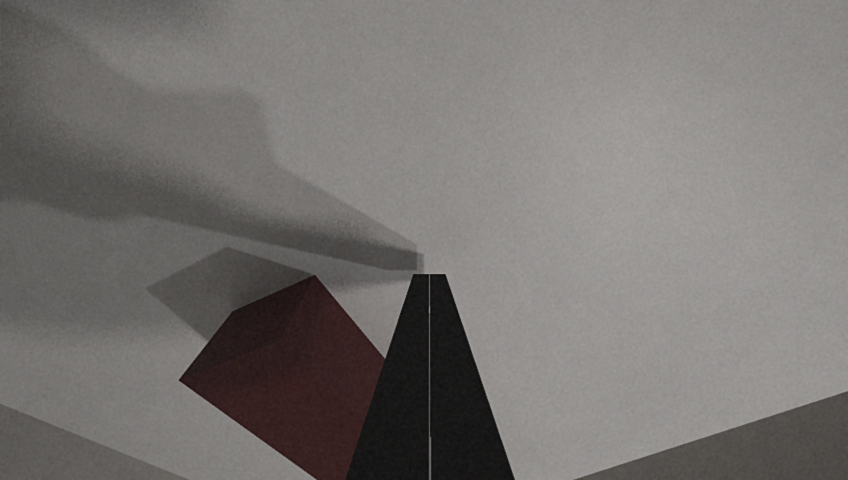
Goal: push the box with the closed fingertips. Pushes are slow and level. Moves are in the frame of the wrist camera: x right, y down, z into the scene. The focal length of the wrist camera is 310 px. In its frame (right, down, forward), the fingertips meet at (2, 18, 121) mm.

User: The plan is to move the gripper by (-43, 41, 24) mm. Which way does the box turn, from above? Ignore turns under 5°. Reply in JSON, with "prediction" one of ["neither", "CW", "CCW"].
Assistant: {"prediction": "CCW"}

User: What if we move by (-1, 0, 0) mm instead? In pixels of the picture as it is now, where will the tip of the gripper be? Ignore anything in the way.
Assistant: (427, 284)

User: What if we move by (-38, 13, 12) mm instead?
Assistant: (340, 310)
